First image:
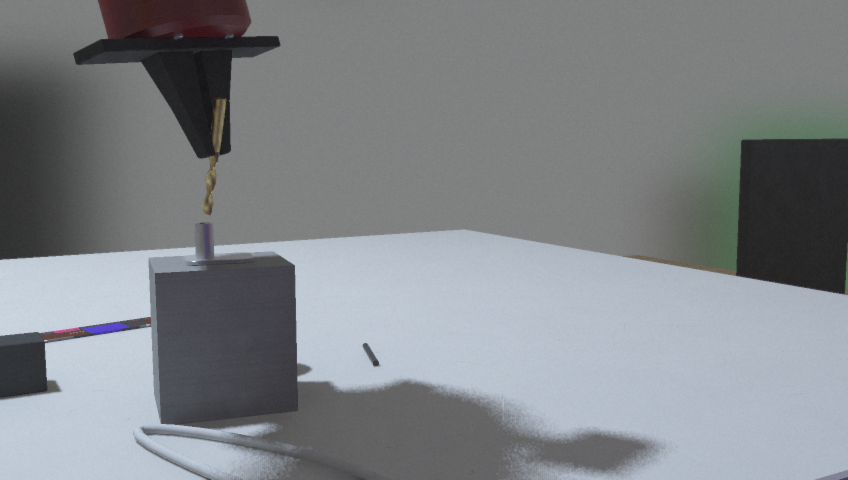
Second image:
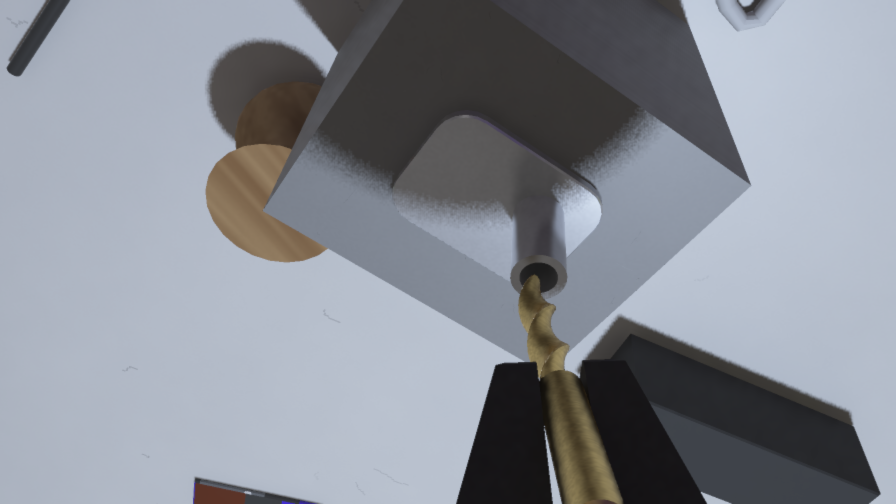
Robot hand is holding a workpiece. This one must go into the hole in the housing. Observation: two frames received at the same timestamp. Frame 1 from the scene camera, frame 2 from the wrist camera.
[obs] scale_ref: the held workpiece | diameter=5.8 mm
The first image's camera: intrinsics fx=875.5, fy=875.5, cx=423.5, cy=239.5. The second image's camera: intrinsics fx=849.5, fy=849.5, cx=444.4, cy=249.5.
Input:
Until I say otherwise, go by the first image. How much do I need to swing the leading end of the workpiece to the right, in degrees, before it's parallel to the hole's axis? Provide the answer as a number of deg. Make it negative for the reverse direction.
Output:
8

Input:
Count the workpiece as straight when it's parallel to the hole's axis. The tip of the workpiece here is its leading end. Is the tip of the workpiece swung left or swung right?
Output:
It's swung left.

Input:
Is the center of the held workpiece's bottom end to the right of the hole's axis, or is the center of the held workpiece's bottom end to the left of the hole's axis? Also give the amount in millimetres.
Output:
1.7 mm right

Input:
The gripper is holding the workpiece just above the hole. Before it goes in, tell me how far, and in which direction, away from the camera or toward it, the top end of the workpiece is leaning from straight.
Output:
17 degrees, toward the camera

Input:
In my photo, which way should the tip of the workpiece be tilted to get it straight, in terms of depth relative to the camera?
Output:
Toward the camera
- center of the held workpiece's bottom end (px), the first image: (206, 213)
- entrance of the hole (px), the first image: (203, 223)
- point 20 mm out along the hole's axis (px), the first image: (202, 185)
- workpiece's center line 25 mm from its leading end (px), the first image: (212, 169)
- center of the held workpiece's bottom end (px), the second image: (532, 291)
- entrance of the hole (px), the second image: (538, 277)
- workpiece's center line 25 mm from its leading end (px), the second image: (550, 355)
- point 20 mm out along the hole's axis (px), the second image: (538, 358)
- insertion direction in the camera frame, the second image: [0.09, -0.58, 0.81]
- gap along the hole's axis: 5.3 mm
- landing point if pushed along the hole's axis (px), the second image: (532, 271)
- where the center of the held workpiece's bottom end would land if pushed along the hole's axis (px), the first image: (207, 223)

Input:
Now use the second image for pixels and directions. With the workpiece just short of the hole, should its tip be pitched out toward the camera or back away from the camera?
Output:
Out toward the camera

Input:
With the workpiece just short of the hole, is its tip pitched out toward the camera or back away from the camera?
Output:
Back away from the camera
